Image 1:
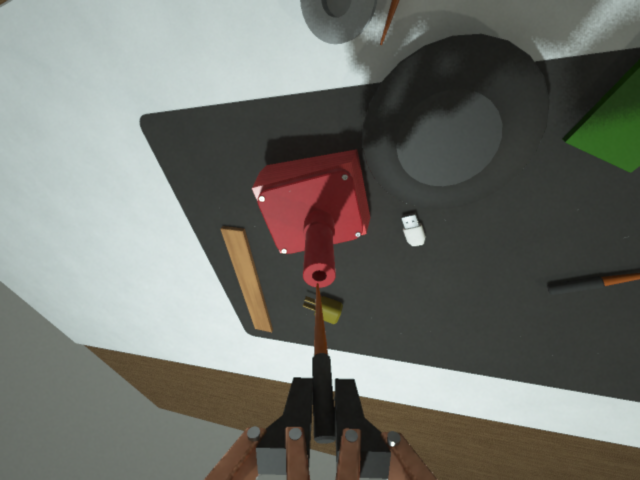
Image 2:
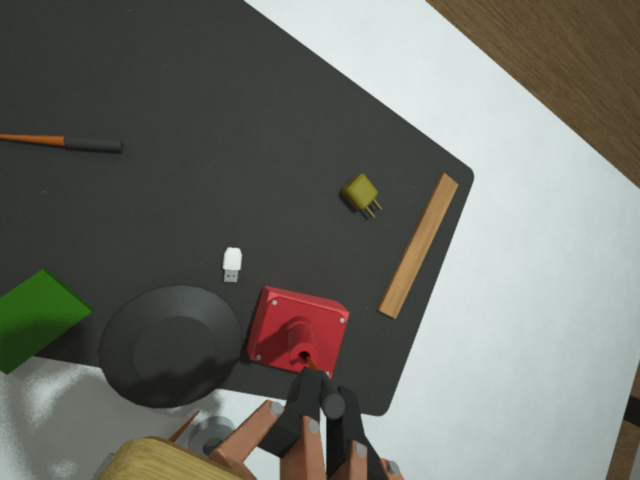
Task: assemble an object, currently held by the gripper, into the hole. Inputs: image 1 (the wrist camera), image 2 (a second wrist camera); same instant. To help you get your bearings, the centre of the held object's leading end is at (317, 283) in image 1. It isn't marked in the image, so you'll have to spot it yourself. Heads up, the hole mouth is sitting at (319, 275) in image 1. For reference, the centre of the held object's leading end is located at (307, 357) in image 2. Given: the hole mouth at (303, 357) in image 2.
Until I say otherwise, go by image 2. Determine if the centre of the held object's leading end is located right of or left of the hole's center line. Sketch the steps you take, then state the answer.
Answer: Tip at (307, 357), hole at (303, 357)
Gap along the axis ≈ 4.4 mm
Pushed straight in, it lands at (307, 355)
Its miss has a component of 3.8 px right
Scale that way ≈ 1.43 px/mm
Offset = 3.8 / 1.43 = 2.7 mm
Answer: right
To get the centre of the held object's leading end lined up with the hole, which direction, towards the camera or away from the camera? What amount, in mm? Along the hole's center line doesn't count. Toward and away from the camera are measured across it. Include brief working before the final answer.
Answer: Image 2: tip at (307, 357), hole at (303, 357)
Image 1: tip at (317, 283), hole at (319, 275)
Let g be the gap along the axis, d the offset away from image 2's camera, and s the offset to the right in image 2
s ≈ 2.7 mm
In image 2 it looks 0.4 mm out along the axis: 0.39 g + 0.92 d - 0.01 s = 0.4
In image 1 it looks 5.0 mm out along the axis: 0.66 g - 0.57 d + 0.49 s = 5.0
Solving: g = 4.4 mm, d = -1.4 mm
Answer: away, 1.4 mm
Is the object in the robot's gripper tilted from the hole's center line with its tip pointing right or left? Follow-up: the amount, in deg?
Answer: left, 4°
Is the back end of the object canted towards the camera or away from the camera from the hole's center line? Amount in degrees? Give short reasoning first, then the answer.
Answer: If it were straight, the object would be seen about 23° from end-on
It's seen about 15° from end-on
Its back end leans 23 - 15 = 8° towards the camera, so its tip points away from the camera
Answer: towards, 8°
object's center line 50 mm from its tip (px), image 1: (321, 363)
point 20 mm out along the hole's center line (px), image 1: (319, 299)
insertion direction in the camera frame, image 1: [0.00, -0.58, 0.82]
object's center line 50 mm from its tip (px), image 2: (320, 381)
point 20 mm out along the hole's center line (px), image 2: (306, 370)
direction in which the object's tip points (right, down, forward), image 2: [-0.16, 0.14, 0.98]
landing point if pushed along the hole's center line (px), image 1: (317, 279)
